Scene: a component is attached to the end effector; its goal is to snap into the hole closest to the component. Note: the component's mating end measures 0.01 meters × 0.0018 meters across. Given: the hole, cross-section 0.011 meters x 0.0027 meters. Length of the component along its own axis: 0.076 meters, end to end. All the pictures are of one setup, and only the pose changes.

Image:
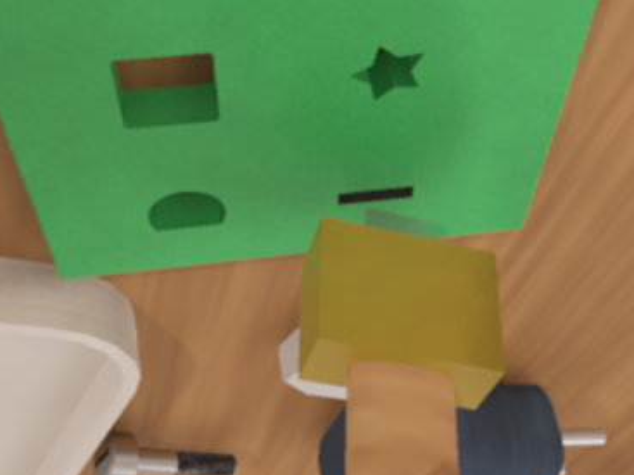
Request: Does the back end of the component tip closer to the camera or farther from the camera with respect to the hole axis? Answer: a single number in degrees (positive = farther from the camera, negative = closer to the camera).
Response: -7

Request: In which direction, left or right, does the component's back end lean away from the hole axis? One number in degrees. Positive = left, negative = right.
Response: 9

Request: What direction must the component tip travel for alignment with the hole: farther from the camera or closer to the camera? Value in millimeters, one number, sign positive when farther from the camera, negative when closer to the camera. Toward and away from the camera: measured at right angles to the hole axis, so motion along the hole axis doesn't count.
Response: -1.4
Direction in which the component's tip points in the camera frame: [-0.01, -0.85, 0.53]

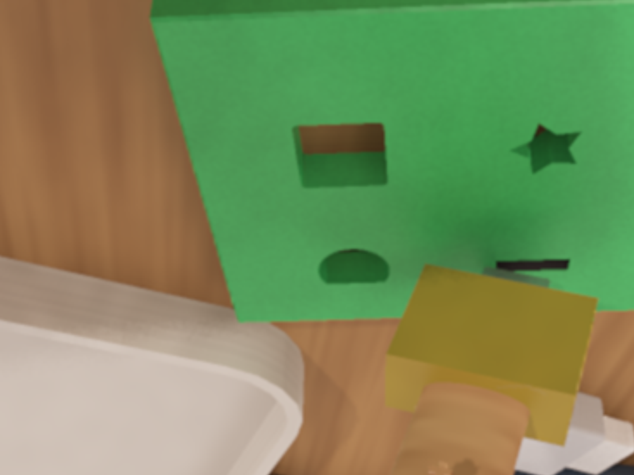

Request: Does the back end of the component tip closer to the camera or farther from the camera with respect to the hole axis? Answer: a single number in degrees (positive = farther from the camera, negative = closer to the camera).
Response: -16

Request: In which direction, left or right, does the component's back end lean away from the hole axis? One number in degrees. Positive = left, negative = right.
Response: 15

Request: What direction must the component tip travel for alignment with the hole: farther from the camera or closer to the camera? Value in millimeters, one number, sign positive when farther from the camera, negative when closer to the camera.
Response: -0.1
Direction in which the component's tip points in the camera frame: [0.29, -0.68, 0.67]

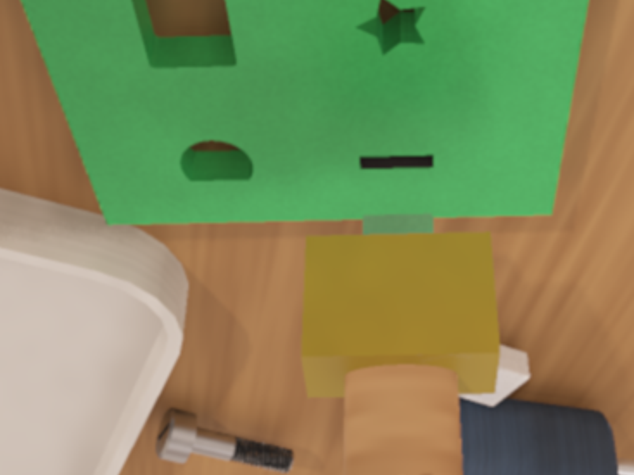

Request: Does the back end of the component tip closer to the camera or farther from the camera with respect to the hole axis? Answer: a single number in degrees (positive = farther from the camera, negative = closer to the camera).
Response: 0

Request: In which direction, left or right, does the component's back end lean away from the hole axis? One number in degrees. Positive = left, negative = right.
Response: 0

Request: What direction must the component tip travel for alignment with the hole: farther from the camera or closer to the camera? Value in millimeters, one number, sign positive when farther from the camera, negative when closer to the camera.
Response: 0.0
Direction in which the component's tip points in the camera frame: [-0.01, -0.85, 0.53]

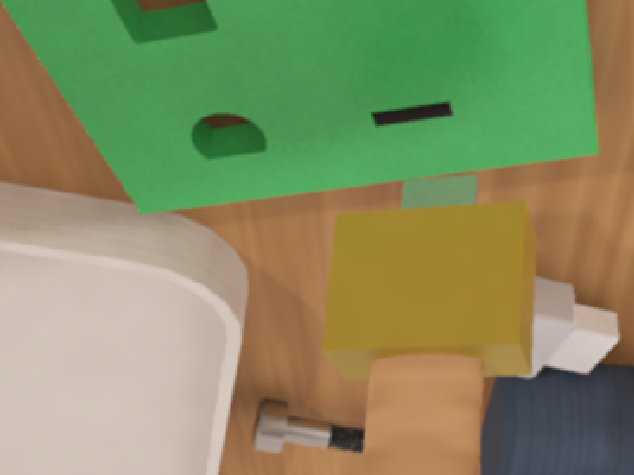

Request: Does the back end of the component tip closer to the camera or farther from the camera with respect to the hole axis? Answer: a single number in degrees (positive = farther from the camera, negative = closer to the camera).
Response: 10

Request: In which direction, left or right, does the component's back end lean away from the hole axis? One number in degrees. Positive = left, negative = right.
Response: 3

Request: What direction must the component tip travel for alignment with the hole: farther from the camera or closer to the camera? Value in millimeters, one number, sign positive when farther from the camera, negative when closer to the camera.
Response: -3.0
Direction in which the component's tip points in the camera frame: [0.08, -0.93, 0.36]

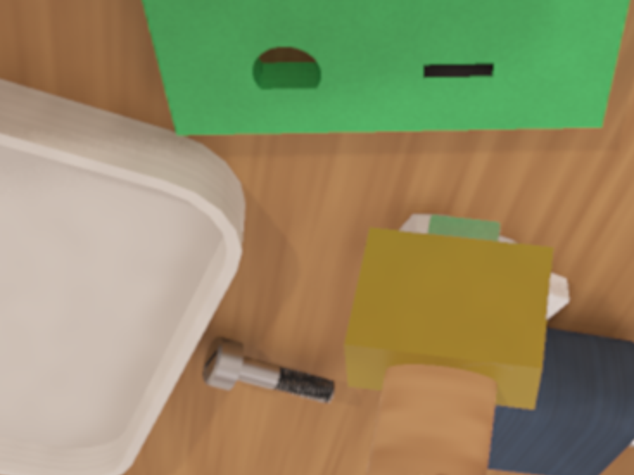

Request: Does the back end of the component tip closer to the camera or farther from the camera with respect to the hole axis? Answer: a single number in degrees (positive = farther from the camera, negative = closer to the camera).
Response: -1

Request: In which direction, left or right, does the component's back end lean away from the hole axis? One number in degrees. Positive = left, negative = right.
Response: 10

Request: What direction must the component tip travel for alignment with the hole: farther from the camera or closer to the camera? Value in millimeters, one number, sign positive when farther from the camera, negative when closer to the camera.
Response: -2.0
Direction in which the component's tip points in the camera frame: [0.16, -0.84, 0.53]

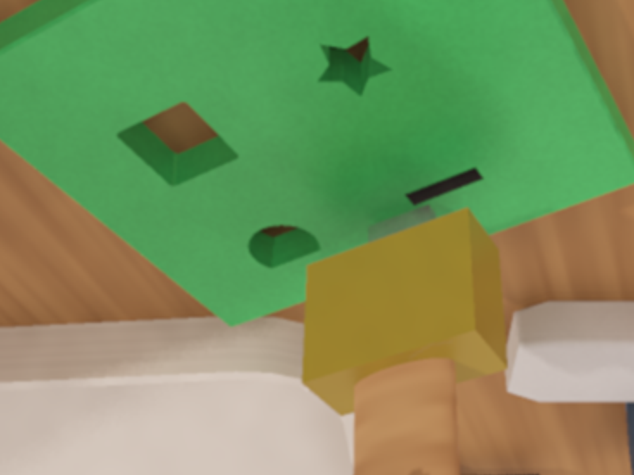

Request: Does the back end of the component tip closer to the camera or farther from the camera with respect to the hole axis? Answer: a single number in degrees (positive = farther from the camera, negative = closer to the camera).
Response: 0

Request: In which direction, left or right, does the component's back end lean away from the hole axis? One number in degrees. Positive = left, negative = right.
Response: 0

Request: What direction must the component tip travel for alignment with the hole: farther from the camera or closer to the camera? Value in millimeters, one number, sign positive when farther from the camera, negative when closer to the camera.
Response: -5.2
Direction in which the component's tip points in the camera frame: [0.00, -0.85, 0.53]
